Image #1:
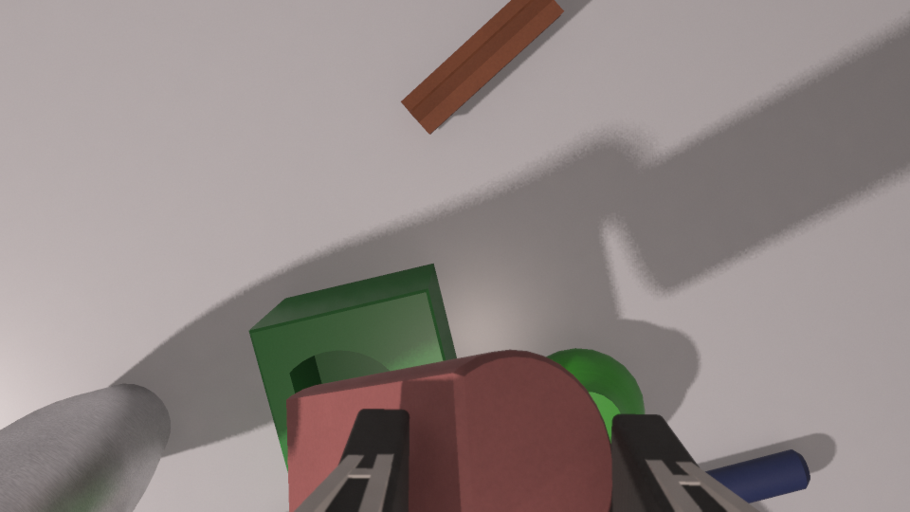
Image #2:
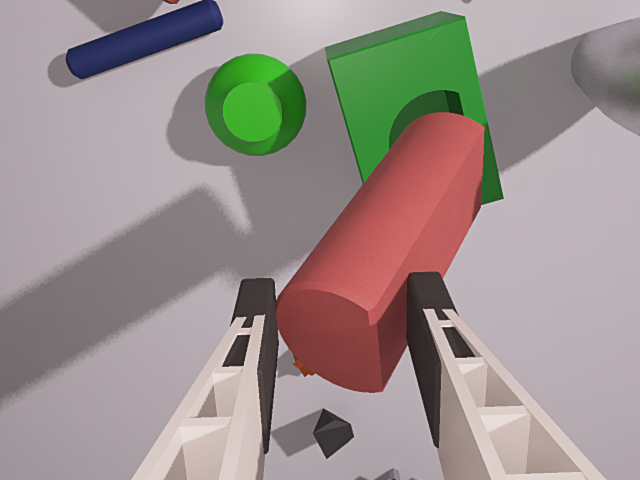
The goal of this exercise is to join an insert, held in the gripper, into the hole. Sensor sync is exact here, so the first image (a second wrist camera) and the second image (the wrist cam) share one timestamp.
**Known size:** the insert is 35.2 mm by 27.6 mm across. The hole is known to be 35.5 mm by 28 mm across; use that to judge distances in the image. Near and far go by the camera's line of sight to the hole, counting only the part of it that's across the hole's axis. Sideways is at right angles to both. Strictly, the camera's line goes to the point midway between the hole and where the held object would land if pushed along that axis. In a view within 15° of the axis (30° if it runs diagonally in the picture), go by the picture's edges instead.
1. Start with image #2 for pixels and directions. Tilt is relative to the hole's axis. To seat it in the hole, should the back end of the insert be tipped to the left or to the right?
right
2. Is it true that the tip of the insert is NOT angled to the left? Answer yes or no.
yes
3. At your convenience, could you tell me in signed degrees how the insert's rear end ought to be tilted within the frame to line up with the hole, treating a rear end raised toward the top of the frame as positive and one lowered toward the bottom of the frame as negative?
+19.4°
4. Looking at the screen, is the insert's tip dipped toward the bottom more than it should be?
No
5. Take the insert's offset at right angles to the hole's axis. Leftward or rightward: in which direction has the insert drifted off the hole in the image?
Leftward
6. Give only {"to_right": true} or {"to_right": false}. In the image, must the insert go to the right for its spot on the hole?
{"to_right": true}
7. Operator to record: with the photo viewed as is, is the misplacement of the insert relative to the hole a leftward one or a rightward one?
Leftward
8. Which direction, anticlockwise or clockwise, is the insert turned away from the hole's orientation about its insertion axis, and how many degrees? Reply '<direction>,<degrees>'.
clockwise,14.5
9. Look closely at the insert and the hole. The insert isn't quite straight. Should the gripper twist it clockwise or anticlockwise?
anticlockwise
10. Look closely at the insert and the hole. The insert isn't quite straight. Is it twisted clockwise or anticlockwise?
clockwise
